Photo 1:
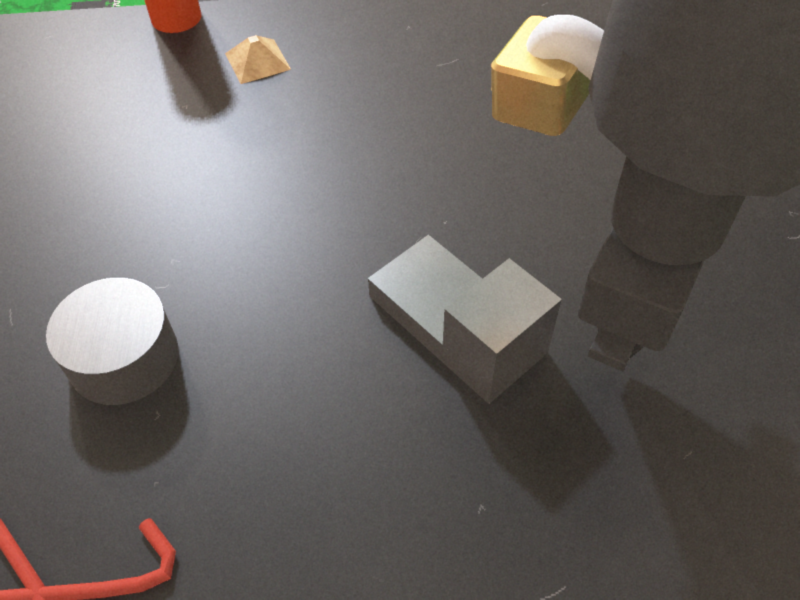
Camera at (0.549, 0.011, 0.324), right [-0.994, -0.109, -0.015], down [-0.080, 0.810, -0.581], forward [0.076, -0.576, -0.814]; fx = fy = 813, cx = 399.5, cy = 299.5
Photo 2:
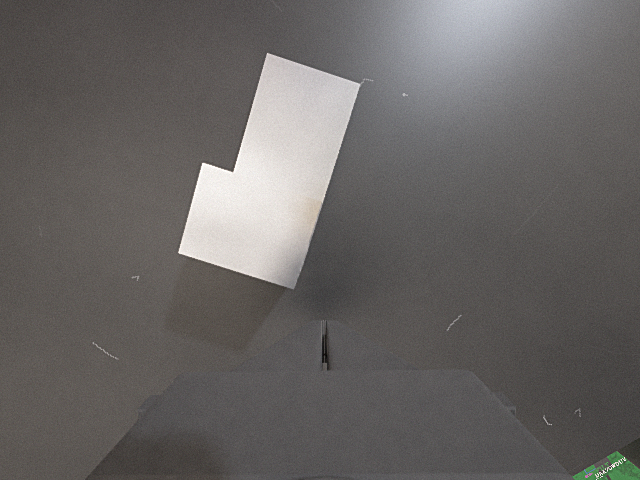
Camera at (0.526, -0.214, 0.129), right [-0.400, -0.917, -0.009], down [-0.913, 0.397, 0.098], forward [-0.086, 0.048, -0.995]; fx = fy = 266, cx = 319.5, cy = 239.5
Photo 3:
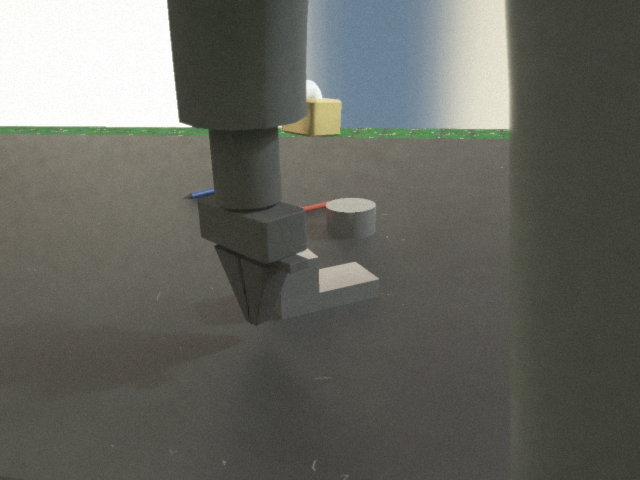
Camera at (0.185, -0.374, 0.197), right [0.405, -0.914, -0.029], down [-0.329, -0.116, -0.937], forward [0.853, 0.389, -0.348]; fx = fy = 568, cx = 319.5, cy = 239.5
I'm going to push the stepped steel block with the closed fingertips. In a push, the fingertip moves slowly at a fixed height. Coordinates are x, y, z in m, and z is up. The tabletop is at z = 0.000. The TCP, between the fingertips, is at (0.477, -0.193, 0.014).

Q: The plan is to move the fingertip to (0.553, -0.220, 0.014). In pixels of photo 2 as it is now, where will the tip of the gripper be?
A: (310, 149)

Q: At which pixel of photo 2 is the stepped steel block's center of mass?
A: (276, 190)

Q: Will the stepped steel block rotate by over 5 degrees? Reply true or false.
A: true

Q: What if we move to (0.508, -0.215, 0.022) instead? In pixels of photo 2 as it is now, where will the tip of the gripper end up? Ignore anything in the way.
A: (342, 254)

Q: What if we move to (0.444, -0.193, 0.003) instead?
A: (350, 380)

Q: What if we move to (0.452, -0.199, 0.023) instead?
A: (361, 389)
